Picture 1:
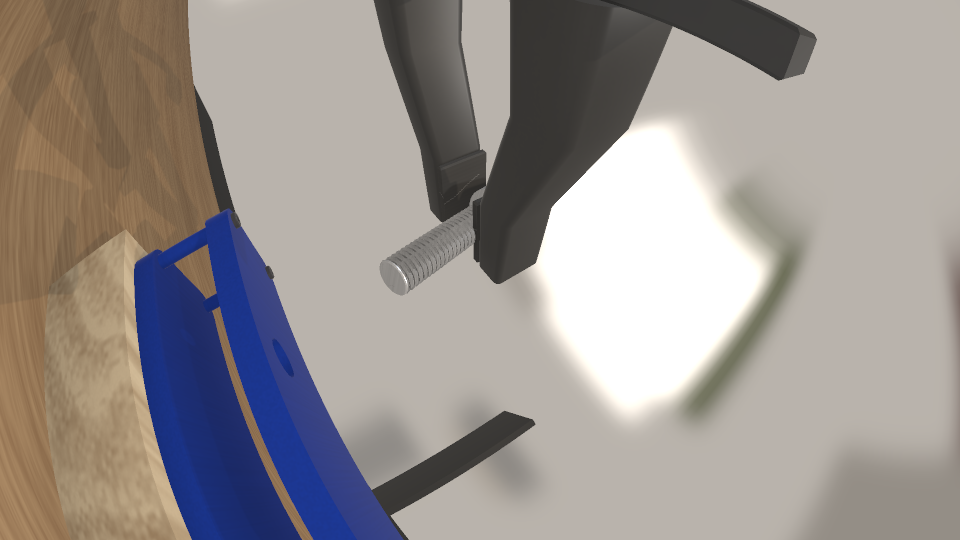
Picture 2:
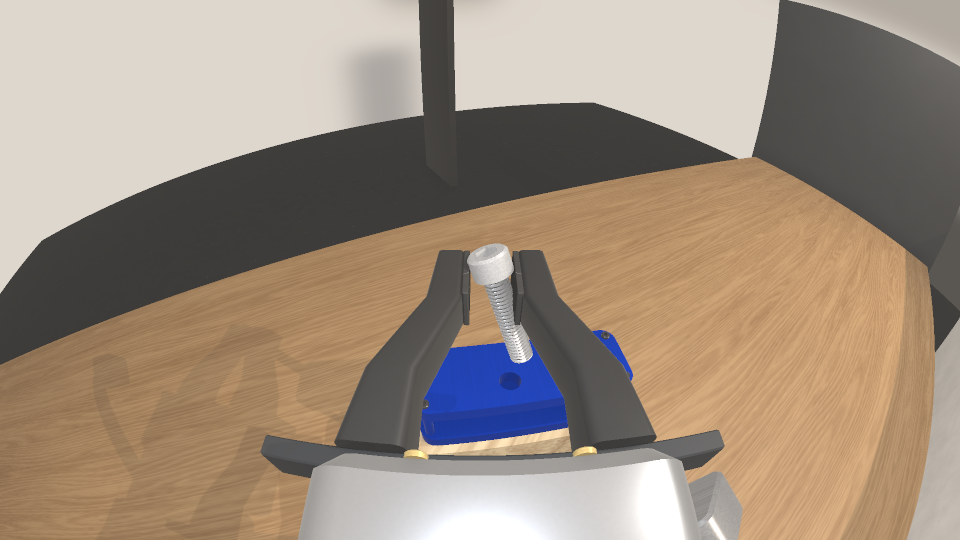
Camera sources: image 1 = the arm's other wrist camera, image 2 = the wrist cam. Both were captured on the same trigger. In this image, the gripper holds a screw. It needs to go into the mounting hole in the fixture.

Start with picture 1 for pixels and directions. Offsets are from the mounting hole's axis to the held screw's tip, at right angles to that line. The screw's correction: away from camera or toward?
Away from the camera.
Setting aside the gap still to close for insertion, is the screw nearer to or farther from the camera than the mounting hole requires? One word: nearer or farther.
nearer
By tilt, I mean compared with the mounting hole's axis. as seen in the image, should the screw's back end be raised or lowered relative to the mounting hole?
it should be lowered.
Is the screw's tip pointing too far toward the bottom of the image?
Yes
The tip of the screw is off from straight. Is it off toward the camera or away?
toward
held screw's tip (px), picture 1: (392, 278)
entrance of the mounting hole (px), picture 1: (283, 357)
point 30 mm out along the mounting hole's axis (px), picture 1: (381, 306)
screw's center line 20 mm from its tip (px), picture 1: (446, 241)
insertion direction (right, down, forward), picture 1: [-0.82, 0.43, -0.37]
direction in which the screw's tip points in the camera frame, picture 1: [-0.59, 0.49, -0.65]
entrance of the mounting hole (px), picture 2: (510, 380)
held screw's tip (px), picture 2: (521, 355)
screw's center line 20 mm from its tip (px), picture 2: (509, 318)
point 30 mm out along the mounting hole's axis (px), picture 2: (514, 342)
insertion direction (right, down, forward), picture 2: [0.00, 0.80, 0.60]
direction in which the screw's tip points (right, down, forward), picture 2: [0.31, 0.86, 0.41]
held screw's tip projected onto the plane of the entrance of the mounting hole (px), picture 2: (515, 399)
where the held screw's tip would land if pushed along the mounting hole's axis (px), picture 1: (265, 343)
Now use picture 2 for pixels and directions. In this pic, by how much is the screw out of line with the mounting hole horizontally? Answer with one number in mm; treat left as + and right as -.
-4.0 mm
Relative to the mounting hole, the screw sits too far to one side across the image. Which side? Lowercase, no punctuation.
right
